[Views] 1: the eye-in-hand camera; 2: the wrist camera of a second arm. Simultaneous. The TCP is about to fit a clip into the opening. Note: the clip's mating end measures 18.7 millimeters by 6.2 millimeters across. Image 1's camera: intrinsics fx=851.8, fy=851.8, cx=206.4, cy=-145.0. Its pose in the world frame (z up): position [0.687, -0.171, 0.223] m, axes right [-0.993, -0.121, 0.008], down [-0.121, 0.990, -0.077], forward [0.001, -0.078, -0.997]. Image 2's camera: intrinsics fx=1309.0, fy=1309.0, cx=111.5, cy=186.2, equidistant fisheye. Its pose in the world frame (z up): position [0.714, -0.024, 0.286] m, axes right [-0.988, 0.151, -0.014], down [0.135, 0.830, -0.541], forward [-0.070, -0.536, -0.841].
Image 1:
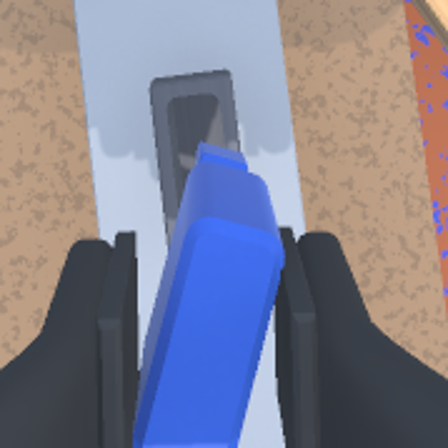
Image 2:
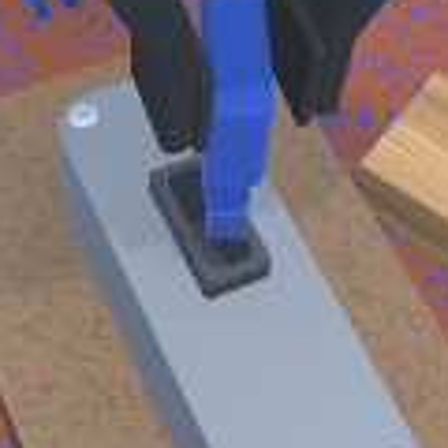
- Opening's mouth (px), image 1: (200, 165)
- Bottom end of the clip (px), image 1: (205, 210)
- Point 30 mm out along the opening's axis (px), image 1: (200, 243)
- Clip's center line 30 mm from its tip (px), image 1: (207, 314)
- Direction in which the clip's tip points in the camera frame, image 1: [-0.01, 0.08, 1.00]
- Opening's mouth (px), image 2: (209, 215)
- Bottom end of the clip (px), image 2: (222, 194)
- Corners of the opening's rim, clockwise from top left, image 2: (164, 177), (205, 162), (256, 255), (213, 272)
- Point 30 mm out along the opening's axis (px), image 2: (219, 111)
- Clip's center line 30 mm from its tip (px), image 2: (233, 81)
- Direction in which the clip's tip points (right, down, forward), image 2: [0.01, 0.54, 0.84]
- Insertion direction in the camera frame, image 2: [0.01, 0.54, 0.84]
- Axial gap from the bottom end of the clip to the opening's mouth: 10.8 mm
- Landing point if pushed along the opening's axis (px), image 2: (218, 228)
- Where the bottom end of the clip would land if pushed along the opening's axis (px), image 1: (204, 185)
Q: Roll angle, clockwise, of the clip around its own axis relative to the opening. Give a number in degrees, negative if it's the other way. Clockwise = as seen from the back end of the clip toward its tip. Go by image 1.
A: +22.1
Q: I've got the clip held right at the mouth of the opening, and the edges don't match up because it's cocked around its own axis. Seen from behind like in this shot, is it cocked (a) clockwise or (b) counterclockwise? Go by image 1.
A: a
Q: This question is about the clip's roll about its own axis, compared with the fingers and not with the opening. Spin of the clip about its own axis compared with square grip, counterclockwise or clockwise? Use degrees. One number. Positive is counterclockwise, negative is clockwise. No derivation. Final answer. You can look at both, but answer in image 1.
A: -16.6
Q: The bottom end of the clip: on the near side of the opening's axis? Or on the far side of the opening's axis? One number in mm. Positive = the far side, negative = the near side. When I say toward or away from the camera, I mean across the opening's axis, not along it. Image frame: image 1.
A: +2.8
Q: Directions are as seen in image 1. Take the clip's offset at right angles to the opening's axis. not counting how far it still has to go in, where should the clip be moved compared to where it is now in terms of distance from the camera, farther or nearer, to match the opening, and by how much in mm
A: nearer, 2.8 mm
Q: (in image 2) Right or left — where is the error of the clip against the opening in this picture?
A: Right
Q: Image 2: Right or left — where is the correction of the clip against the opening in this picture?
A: Left
